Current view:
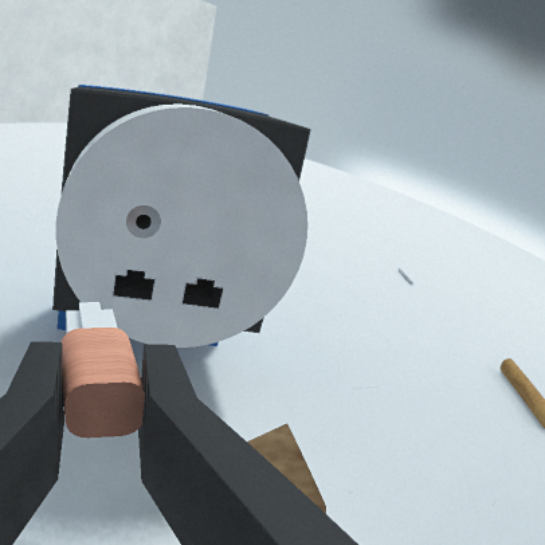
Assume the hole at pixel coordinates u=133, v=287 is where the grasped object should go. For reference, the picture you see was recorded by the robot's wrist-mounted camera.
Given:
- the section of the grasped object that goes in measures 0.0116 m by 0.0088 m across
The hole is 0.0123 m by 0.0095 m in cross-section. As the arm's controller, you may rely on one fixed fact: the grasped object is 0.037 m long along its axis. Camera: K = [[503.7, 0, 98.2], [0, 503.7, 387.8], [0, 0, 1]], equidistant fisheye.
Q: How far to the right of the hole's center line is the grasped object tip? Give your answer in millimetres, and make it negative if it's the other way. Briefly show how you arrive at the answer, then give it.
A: Leading end at [89, 321], hole at [133, 287]
Gap along the axis ≈ 33.5 mm
Pushed straight in, it lands at [92, 272]
Its miss has a component of 40.6 px left
Scale that way ≈ 3.18 px/mm
Offset = 40.6 / 3.18 = 12.8 mm
=> -12.8
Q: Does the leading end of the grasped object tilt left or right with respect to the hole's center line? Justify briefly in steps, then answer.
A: Leading end at [89, 321]
30 mm back along its center line: [101, 390]
If it were straight, that would be at [84, 389]
The difference has a component of 17.5 px right
At about 4.91 px/mm, that's 17.5 / 4.91 = 3.6 mm
Its tail end leans asin(3.6 / 30) = 7° that way, so its leading end points left
=> left
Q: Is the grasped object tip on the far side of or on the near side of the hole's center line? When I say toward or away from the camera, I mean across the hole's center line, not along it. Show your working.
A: Leading end at [89, 321], hole at [133, 287]
Gap along the axis ≈ 33.5 mm
Pushed straight in, it lands at [92, 272]
Its miss has a component of 15.9 px to the near side
Scale that way ≈ 2.92 px/mm
Offset = 15.9 / 2.92 = 5.4 mm
=> near side
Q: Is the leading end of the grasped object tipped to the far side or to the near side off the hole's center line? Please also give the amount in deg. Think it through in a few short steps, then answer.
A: Leading end at [89, 321]
30 mm back along its center line: [101, 390]
If it were straight, that would be at [84, 389]
The difference has a component of 1.9 px to the far side
At about 4.02 px/mm, that's 1.9 / 4.02 = 0.5 mm
Its tail end leans asin(0.5 / 30) = 1° that way, so its leading end points to the near side
=> 1 degree to the near side
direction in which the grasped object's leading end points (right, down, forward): [-0.10, -0.58, 0.81]
